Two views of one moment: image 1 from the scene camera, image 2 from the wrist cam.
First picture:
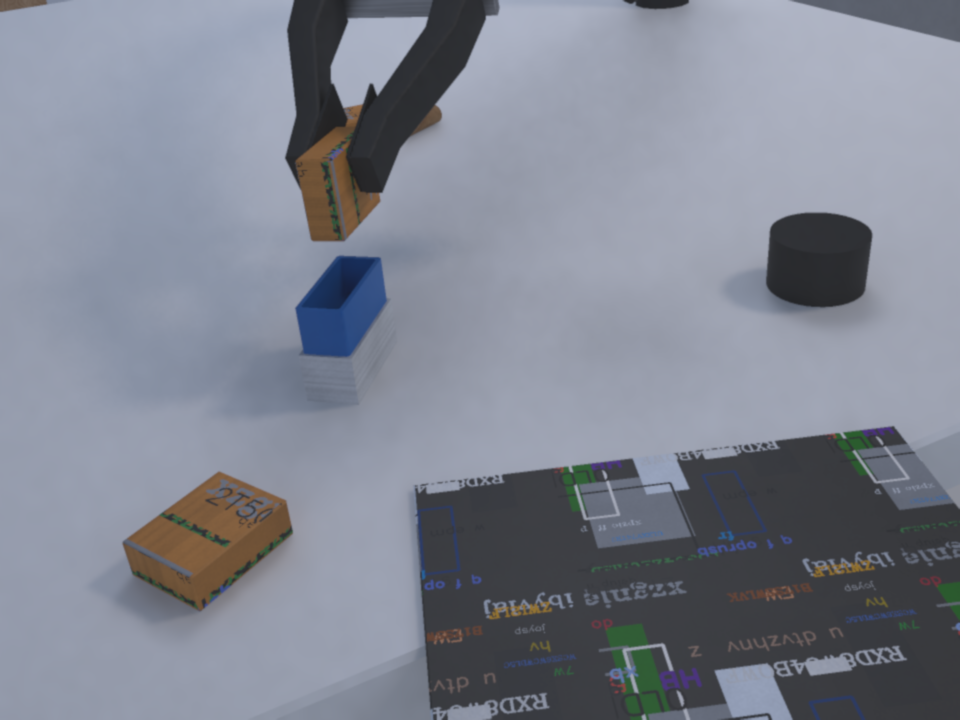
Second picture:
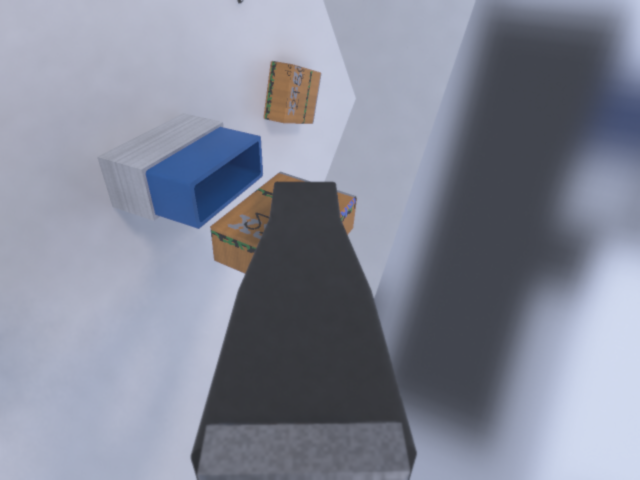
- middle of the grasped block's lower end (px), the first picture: (347, 221)
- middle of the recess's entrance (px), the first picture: (339, 282)
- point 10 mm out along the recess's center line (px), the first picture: (335, 259)
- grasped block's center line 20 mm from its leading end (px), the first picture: (338, 173)
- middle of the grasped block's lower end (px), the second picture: (248, 212)
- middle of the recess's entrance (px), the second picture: (231, 179)
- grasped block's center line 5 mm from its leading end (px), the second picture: (260, 217)
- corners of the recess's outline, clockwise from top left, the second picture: (193, 186), (258, 140), (260, 174), (199, 223)
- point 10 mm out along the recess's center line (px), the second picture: (253, 185)
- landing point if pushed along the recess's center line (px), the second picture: (205, 199)
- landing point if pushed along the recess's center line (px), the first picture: (353, 263)
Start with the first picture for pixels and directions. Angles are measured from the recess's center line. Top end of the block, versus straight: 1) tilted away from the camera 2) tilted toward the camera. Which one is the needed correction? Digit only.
2
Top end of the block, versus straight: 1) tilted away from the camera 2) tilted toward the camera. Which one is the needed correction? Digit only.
2
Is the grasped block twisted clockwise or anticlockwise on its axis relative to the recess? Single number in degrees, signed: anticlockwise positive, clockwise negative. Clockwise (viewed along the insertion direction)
0
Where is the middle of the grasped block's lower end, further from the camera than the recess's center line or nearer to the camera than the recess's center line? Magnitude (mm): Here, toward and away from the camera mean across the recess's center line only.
further, 15.2 mm
